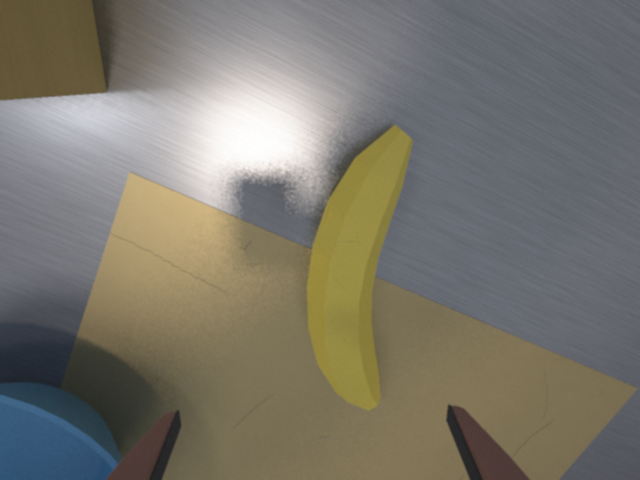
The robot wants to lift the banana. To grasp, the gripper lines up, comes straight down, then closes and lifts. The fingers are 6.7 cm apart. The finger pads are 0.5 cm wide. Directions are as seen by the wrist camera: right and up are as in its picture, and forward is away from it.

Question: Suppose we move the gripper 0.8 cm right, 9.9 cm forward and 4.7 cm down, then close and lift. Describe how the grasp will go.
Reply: The fingers miss it, and close on air.

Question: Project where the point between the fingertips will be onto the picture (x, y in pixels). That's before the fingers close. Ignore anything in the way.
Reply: (332, 429)

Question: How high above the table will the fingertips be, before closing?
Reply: 1.1 cm

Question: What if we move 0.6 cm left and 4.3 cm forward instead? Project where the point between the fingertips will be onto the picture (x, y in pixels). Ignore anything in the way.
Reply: (298, 365)

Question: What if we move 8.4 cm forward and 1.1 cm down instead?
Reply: (316, 362)
